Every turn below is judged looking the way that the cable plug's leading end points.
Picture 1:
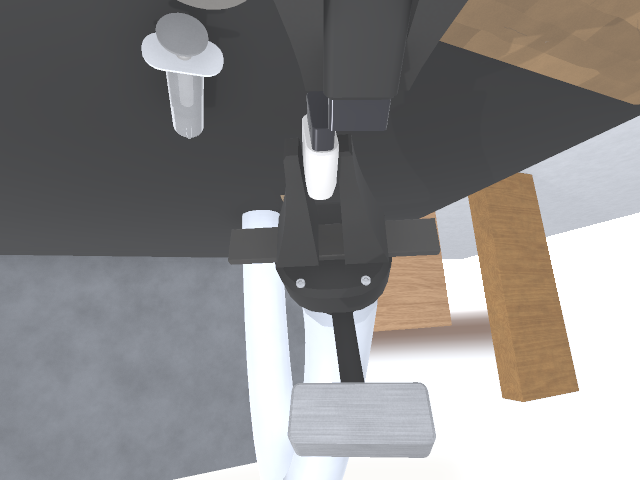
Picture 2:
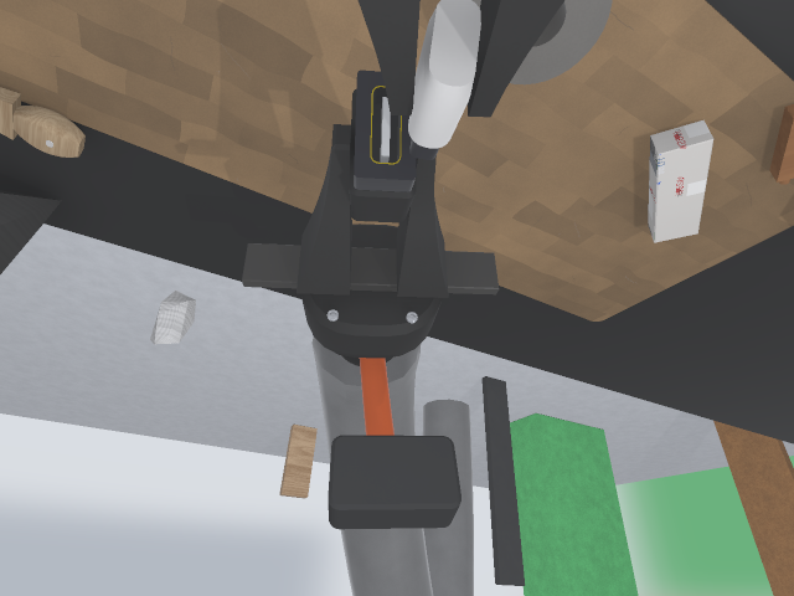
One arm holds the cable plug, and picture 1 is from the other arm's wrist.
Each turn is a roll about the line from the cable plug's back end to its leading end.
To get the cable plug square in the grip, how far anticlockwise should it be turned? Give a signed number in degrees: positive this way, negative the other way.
6.9

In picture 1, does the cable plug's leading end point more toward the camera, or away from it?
toward
